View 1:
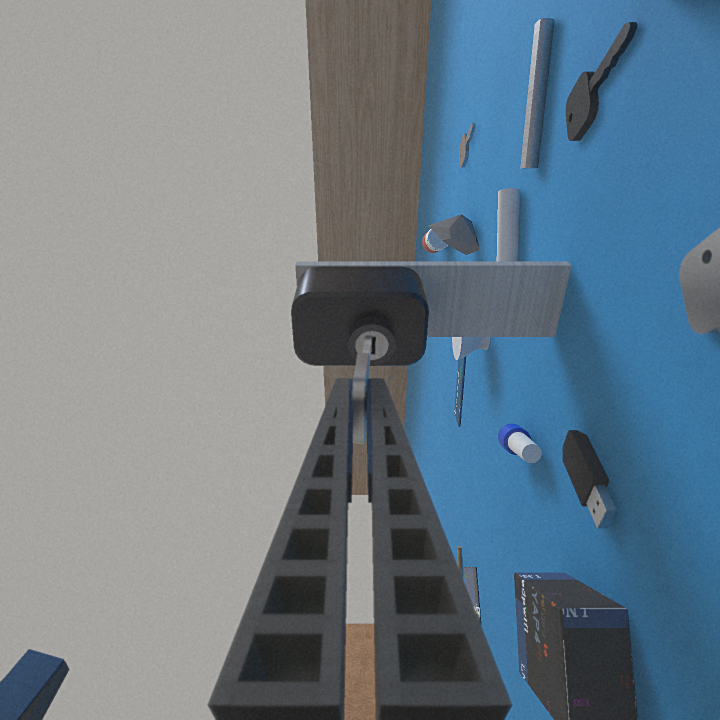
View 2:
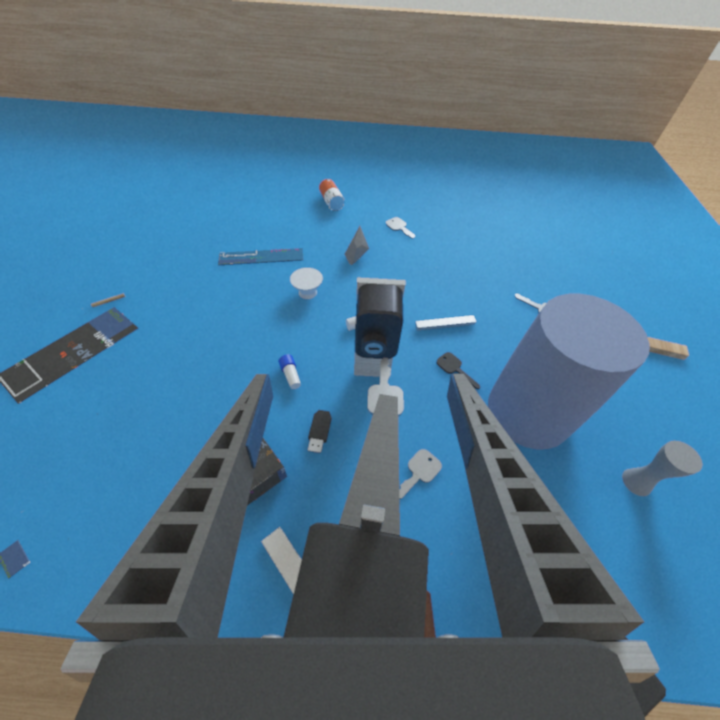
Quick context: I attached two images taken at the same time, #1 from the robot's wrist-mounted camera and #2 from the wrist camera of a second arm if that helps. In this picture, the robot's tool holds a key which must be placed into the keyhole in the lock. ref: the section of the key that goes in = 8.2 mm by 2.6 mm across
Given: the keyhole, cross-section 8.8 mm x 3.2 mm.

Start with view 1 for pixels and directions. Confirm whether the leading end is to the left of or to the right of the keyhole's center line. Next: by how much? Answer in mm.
left, 1.2 mm
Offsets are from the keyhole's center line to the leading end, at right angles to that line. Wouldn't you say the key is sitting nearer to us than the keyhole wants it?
Yes
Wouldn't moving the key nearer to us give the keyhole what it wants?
No
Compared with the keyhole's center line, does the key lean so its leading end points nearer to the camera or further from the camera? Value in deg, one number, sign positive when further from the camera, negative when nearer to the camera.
0
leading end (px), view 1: (368, 338)
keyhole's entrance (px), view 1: (371, 345)
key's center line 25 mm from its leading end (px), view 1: (364, 372)
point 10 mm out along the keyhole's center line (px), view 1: (372, 357)
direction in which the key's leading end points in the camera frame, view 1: [0.08, -0.52, 0.85]
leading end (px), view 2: (385, 358)
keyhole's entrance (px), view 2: (373, 348)
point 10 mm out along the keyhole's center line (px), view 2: (373, 358)
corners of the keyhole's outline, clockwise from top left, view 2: (368, 347), (379, 347), (379, 350), (368, 349)
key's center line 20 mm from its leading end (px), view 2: (385, 378)
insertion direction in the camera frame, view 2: [0.05, -0.80, 0.60]
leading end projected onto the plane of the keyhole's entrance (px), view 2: (385, 348)
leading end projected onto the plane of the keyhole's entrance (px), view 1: (368, 325)
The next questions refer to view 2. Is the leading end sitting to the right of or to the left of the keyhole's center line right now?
right
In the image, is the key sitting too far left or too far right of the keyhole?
Right
